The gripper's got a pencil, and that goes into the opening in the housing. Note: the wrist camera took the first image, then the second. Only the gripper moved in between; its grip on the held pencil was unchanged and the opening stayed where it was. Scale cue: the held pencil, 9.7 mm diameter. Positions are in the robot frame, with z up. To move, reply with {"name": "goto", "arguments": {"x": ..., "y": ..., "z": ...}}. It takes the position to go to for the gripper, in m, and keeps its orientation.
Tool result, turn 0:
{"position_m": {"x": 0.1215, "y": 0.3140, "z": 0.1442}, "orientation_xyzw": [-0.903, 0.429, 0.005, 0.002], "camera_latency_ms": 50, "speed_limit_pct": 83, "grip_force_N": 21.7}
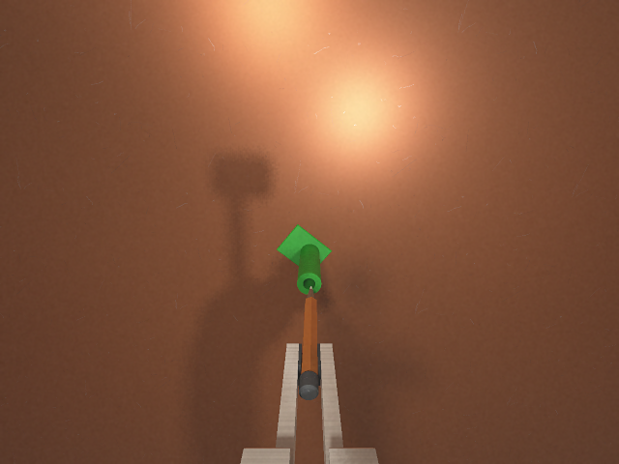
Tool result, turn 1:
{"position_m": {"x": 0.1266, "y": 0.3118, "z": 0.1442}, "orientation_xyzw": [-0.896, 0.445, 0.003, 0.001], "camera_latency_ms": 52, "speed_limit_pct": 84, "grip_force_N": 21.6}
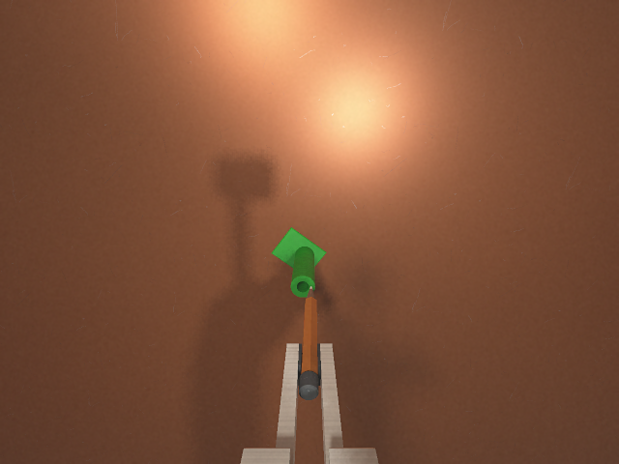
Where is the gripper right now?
{"x": 0.1266, "y": 0.3118, "z": 0.1442}
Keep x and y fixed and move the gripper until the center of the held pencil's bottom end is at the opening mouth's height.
{"name": "goto", "arguments": {"x": 0.1266, "y": 0.3118, "z": 0.1426}}
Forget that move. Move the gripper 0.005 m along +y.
{"name": "goto", "arguments": {"x": 0.1266, "y": 0.3168, "z": 0.1442}}
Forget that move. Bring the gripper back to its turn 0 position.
{"name": "goto", "arguments": {"x": 0.1215, "y": 0.3140, "z": 0.1442}}
